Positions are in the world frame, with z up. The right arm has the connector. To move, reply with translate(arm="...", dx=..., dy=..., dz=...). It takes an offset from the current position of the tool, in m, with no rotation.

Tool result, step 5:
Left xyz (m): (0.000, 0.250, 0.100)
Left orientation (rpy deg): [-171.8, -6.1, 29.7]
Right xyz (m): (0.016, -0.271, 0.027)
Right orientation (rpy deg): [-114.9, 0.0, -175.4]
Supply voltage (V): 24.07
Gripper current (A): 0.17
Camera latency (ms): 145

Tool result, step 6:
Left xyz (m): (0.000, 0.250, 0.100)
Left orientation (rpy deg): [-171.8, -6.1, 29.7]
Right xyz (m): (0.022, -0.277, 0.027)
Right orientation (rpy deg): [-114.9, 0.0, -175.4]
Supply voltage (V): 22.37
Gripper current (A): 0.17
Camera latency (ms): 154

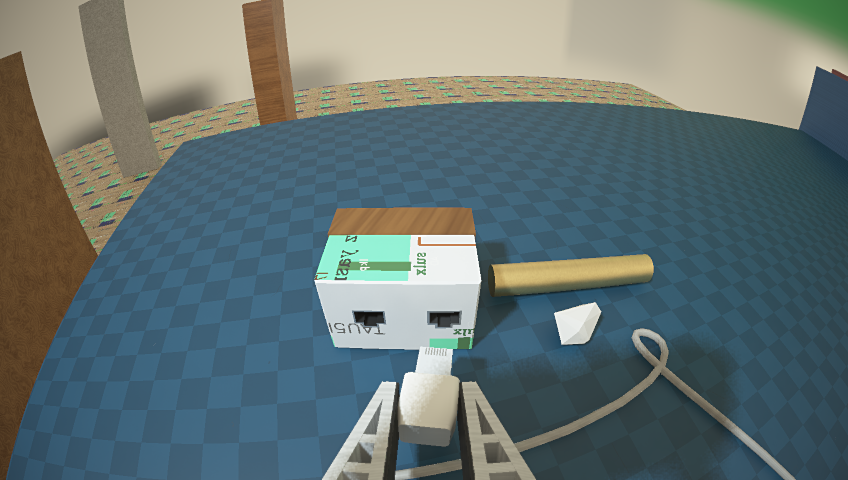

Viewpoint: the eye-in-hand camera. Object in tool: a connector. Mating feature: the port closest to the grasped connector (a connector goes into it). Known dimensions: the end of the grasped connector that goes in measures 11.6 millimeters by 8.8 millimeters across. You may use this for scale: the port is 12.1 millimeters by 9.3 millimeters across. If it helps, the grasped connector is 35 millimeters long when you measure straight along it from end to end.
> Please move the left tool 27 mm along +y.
translate(arm="left", dx=0.000, dy=0.027, dz=0.000)
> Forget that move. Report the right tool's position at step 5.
(0.016, -0.271, 0.027)
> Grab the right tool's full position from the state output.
(0.022, -0.277, 0.027)
